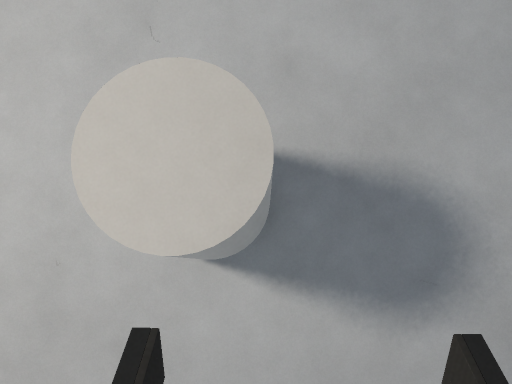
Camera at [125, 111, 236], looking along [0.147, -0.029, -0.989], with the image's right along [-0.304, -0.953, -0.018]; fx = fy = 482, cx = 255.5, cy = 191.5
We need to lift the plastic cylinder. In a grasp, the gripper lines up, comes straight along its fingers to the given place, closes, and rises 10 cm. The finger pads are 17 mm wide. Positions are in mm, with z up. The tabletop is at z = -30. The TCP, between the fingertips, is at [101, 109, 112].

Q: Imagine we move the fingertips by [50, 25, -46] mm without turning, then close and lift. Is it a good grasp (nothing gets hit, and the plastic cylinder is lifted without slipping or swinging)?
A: Yes

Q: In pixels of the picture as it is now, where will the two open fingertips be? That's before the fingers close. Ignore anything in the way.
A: [82, 212] and [278, 215]

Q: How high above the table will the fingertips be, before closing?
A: 96 mm

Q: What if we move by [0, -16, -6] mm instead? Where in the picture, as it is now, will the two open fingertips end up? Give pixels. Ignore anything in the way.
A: [225, 329] and [495, 335]

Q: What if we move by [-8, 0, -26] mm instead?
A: [187, 363] and [423, 368]

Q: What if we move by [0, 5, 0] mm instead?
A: [141, 359] and [425, 365]
